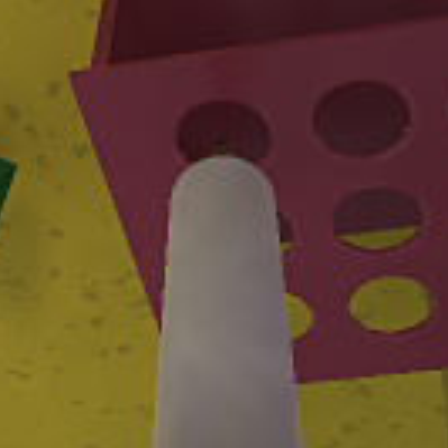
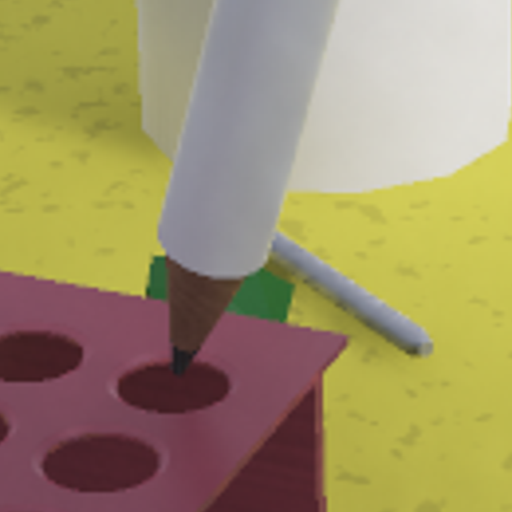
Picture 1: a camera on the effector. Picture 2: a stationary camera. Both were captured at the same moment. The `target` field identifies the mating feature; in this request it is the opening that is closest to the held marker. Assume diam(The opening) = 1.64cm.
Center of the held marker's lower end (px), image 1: (221, 143)
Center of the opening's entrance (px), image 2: (173, 380)
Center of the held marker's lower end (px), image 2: (177, 372)
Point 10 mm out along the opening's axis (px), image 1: (221, 180)
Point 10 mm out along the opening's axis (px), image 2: (170, 319)
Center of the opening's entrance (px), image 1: (223, 141)
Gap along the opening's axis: 1.5 mm
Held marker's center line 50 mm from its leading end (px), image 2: (250, 98)
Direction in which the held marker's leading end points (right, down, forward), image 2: [-0.12, 0.80, 0.58]
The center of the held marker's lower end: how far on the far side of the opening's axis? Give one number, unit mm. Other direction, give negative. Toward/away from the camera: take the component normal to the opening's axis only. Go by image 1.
-0.8
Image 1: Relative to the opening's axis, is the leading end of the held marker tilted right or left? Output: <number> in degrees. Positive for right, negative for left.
-1
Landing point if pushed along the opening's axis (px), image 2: (178, 381)
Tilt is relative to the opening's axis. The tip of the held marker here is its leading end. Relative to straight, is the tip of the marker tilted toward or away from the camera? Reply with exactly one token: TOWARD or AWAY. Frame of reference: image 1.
AWAY
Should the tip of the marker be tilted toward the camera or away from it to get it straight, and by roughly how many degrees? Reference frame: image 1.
Toward the camera, 19°
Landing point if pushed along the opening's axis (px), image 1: (222, 138)
